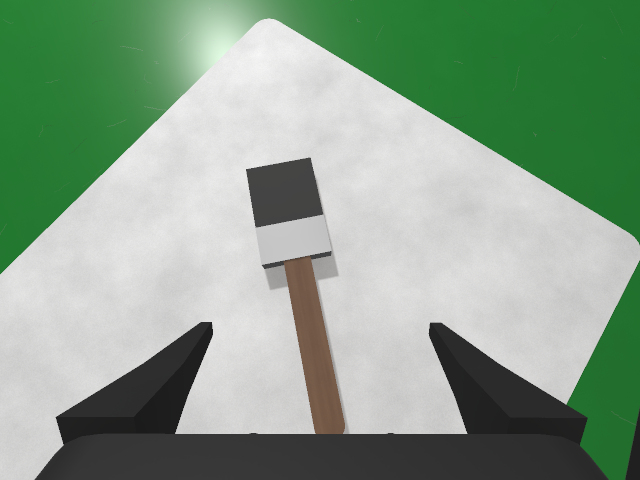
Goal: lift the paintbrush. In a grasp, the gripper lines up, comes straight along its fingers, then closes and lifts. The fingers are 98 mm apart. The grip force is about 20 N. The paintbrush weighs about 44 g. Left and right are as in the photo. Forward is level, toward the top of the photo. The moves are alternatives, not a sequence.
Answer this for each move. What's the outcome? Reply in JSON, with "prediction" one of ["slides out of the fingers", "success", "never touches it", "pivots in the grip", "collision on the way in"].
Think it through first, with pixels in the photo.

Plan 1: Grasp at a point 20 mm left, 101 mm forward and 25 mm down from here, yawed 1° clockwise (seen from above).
Open fingertips: (205, 155) and (369, 158)
Their height above the table: 50 mm
Way in: clear.
Between the pads: nothing. They close 60 mm to the side of it.
Answer: {"prediction": "never touches it"}

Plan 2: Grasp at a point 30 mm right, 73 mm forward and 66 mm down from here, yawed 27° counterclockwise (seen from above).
Open fingertips: (299, 254) and (424, 194)
Their height above the table: 9 mm
Way in: a finger hits the paintbrush at (302, 261).
Answer: {"prediction": "collision on the way in"}
